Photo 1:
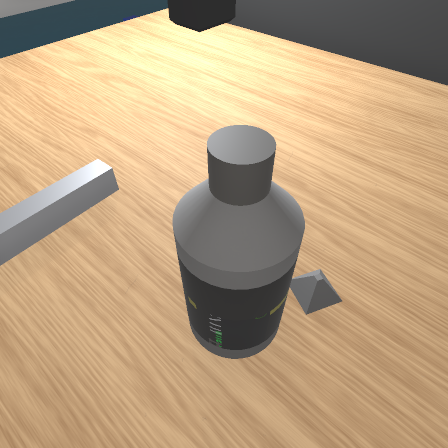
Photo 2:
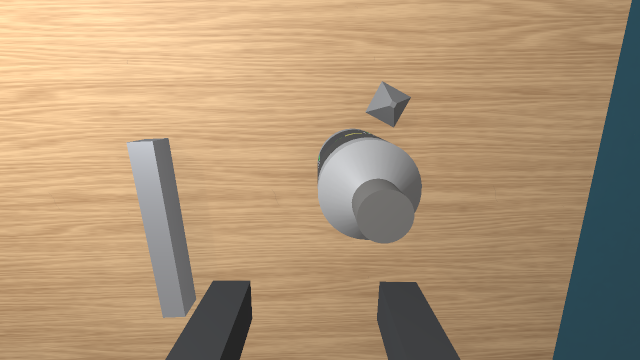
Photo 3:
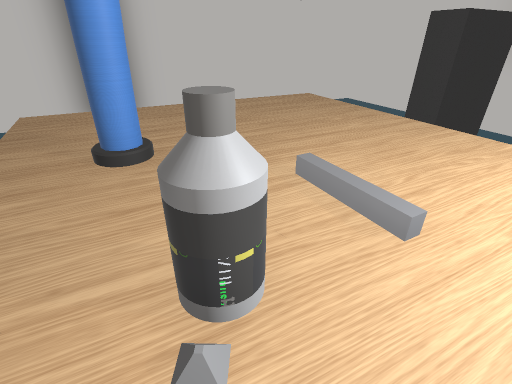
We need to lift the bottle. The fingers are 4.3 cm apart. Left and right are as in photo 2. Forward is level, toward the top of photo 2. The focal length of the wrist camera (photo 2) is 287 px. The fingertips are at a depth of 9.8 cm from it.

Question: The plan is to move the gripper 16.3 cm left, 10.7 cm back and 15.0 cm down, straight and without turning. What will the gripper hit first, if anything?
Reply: Nothing

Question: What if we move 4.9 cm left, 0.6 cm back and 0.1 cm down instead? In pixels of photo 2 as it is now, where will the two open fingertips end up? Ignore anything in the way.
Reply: (112, 313) and (236, 313)

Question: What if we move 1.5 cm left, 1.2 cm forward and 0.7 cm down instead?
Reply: (212, 257) and (334, 258)
